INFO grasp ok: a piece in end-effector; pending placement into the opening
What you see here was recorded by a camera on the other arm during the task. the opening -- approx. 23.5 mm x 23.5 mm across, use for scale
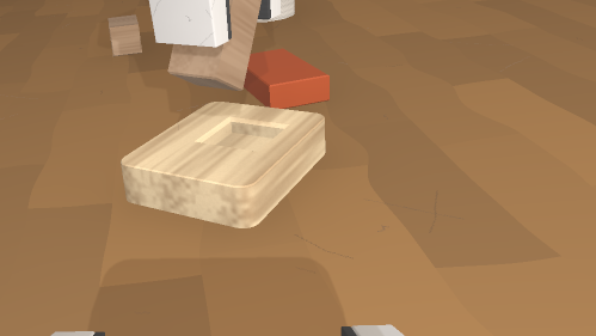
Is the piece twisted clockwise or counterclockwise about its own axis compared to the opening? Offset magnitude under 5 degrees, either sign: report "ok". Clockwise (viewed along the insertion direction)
ok

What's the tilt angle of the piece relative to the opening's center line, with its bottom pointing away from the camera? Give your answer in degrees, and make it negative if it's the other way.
-26.0

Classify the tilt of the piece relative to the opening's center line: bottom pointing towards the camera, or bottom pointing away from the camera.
Towards

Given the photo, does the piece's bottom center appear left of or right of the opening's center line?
Left

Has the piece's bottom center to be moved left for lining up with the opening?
No

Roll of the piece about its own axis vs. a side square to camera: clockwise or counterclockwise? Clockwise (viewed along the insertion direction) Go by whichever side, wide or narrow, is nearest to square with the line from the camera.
Clockwise

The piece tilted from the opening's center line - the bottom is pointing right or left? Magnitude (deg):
16.7 degrees left

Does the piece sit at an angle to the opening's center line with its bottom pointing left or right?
Left

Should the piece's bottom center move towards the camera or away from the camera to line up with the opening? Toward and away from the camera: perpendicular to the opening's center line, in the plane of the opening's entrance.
Away

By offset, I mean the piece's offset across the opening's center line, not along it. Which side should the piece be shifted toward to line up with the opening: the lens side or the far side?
the far side

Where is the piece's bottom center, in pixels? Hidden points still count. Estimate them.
(205, 82)

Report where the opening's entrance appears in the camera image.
(242, 132)

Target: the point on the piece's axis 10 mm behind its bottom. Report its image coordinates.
(211, 54)

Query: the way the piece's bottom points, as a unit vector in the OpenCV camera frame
[-0.21, 0.98, -0.06]

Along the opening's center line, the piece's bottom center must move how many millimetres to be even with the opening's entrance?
25 mm

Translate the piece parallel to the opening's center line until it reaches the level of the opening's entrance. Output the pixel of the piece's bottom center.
(211, 147)

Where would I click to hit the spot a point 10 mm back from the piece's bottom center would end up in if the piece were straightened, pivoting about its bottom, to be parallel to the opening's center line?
(202, 54)

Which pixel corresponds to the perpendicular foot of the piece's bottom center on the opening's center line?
(237, 70)
